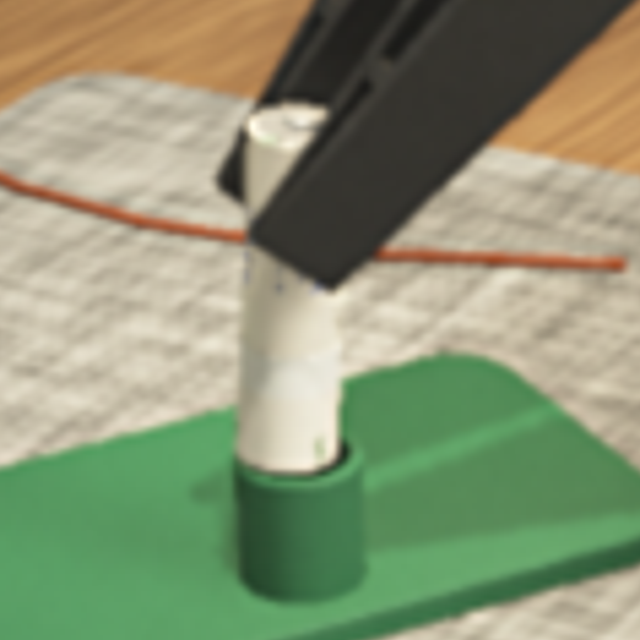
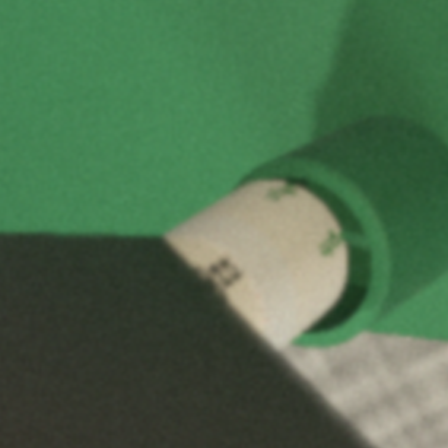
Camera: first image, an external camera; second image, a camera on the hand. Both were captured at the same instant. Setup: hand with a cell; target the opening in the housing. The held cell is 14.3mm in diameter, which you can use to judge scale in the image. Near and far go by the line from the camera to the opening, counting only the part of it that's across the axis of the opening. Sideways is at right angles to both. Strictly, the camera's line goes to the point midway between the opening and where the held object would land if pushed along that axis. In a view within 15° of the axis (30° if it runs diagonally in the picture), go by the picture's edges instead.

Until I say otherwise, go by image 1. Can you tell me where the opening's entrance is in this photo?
(297, 453)
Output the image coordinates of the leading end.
(284, 451)
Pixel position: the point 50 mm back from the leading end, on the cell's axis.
(300, 124)
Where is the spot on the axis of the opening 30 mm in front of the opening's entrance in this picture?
(288, 263)
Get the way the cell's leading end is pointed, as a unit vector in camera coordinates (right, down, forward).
[-0.01, 0.91, 0.41]
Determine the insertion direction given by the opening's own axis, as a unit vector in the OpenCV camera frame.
[0.08, 0.90, 0.43]
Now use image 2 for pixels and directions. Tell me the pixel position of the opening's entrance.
(299, 256)
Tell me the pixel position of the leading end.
(278, 252)
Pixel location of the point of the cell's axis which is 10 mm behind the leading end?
(232, 286)
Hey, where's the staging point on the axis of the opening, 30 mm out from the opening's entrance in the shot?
(115, 362)
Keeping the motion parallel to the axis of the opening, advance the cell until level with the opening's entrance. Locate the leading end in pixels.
(282, 250)
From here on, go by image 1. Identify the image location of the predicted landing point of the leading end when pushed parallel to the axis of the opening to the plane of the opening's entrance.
(284, 455)
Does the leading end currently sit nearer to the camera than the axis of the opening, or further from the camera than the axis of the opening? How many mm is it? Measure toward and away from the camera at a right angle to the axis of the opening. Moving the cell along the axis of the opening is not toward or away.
Nearer, 0.3 mm
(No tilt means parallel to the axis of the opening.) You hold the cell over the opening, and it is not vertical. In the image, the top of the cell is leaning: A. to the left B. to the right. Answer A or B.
B
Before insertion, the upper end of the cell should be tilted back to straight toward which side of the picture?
Left
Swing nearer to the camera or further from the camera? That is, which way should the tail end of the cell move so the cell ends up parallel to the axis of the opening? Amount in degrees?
Nearer, 1.1°
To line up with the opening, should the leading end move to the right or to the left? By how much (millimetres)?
Right, 1.8 mm
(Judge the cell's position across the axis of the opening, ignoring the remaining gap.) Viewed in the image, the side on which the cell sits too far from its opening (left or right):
Left
